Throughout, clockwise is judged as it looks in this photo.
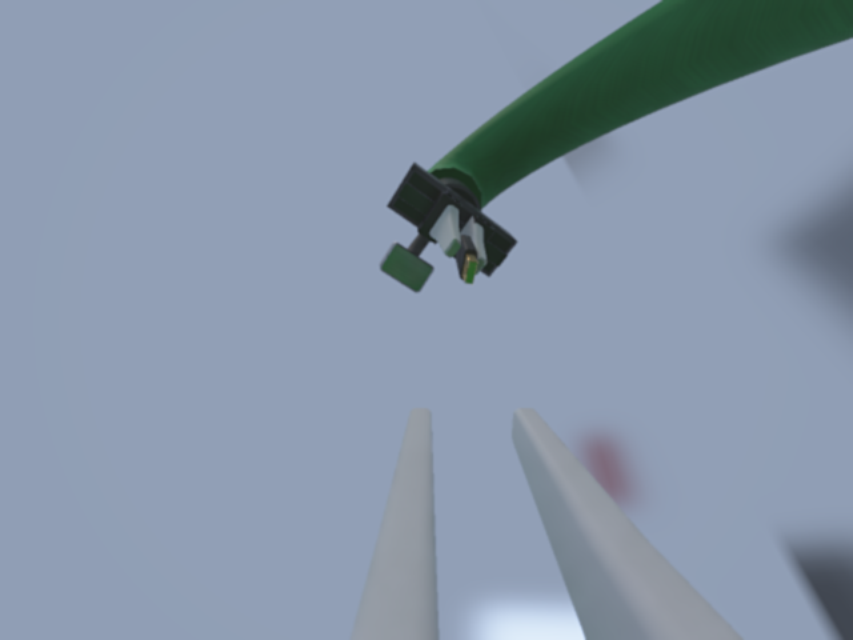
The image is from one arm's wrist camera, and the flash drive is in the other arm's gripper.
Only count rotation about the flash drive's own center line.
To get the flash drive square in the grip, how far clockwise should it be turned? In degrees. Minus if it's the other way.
27

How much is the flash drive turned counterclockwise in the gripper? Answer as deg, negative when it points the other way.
27
